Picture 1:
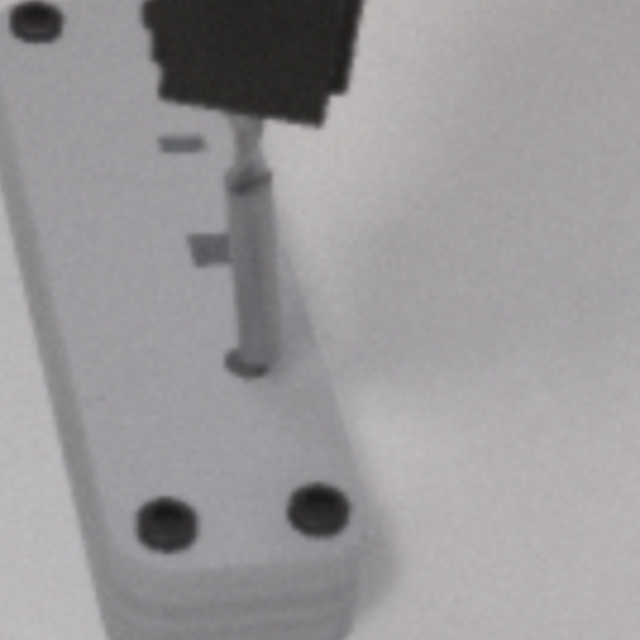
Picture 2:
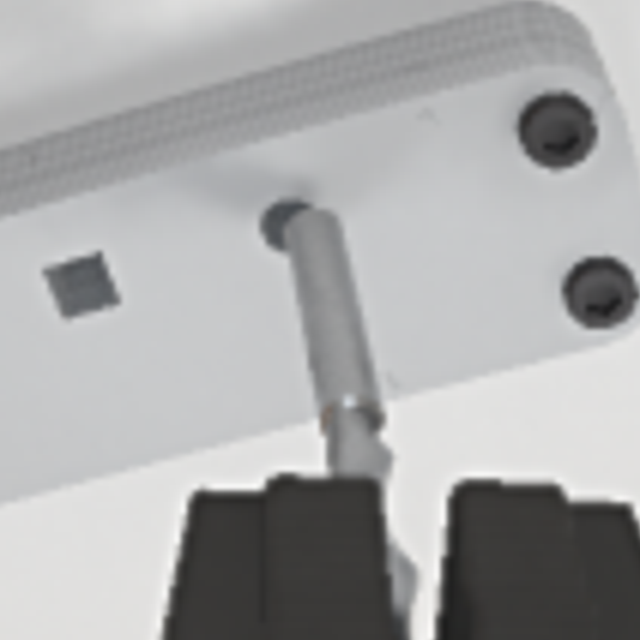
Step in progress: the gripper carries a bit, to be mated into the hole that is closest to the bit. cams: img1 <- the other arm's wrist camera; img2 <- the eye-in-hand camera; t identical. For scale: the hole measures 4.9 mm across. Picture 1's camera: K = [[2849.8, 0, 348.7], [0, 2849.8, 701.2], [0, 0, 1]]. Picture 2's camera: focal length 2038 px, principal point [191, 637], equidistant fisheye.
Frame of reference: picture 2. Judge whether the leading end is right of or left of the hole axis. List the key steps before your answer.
Leading end at [313, 229], hole at [290, 226]
Gap along the axis ≈ 3.1 mm
Pushed straight in, it lands at [312, 211]
Its miss has a component of 22.1 px right
Scale that way ≈ 12.59 px/mm
Offset = 22.1 / 12.59 = 1.8 mm
Final answer: right
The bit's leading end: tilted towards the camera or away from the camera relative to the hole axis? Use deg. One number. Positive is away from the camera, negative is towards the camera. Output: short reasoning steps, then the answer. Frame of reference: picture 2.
Leading end at [313, 229]
20 mm back along its center line: [345, 385]
If it were straight, that would be at [321, 356]
The difference has a component of 31.0 px away from the camera
At about 12.13 px/mm, that's 31.0 / 12.13 = 2.6 mm
Its back end leans asin(2.6 / 20) = 7° that way, so its leading end points towards the camera
Final answer: -7
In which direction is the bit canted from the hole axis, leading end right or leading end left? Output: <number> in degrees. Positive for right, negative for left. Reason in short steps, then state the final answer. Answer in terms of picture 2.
Leading end at [313, 229]
20 mm back along its center line: [345, 385]
If it were straight, that would be at [321, 356]
The difference has a component of 22.8 px right
At about 14.28 px/mm, that's 22.8 / 14.28 = 1.6 mm
Its back end leans asin(1.6 / 20) = 5° that way, so its leading end points left
Final answer: -5
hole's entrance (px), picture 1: [247, 362]
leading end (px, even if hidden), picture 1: [261, 352]
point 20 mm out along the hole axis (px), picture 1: [263, 212]
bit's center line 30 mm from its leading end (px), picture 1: [244, 133]
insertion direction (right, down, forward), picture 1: [-0.10, 0.64, 0.76]
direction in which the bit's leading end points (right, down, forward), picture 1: [0.03, 0.59, 0.81]
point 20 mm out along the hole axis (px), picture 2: [296, 351]
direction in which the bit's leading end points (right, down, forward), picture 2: [-0.07, -0.71, 0.70]
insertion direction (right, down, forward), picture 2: [0.02, -0.62, 0.79]
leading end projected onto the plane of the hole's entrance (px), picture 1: [258, 375]
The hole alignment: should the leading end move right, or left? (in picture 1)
left
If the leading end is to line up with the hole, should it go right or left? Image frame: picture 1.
left
